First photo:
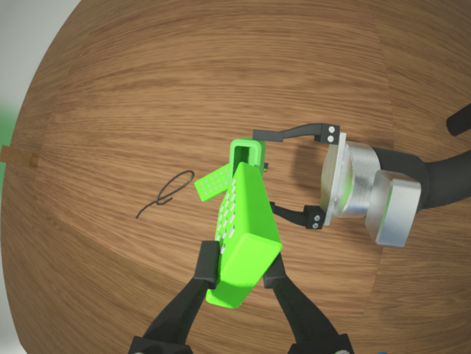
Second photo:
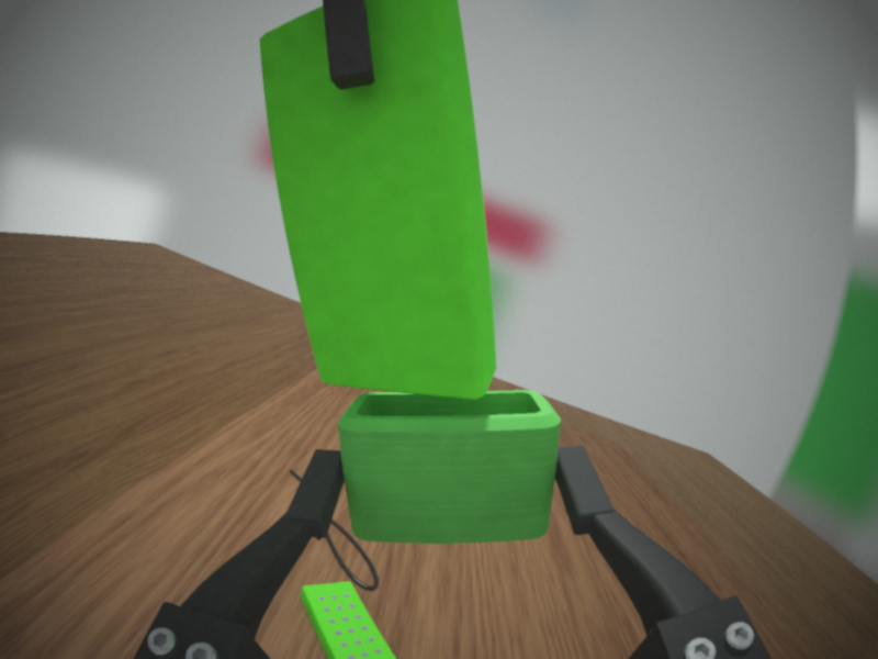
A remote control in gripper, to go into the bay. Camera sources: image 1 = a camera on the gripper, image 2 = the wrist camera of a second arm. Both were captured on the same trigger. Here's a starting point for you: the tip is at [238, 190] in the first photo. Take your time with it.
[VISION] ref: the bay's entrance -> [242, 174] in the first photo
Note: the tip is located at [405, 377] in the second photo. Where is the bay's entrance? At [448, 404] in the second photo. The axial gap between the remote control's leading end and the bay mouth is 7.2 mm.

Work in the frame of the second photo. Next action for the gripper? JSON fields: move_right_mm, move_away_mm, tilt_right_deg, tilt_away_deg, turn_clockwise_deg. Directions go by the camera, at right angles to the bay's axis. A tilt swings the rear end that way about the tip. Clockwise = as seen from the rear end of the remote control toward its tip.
{"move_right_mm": 11.1, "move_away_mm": -1.4, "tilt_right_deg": 6, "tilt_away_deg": 14, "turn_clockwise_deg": -19}
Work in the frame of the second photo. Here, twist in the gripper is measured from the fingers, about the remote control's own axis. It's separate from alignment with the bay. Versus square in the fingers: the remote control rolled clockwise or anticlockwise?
clockwise
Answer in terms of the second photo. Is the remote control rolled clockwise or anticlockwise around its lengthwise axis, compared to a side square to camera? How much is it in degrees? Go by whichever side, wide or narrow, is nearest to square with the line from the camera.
29.0° clockwise
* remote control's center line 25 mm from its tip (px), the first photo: [239, 204]
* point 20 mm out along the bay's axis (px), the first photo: [236, 180]
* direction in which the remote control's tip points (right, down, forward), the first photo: [0.01, -0.34, 0.94]
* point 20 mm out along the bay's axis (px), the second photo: [447, 329]
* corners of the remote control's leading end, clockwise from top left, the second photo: [324, 383], [350, 359], [493, 369], [480, 400]
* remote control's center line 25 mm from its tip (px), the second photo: [390, 286]
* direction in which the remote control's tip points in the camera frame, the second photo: [0.12, 0.92, 0.38]
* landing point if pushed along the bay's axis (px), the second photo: [406, 403]
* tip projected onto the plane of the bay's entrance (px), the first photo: [240, 187]
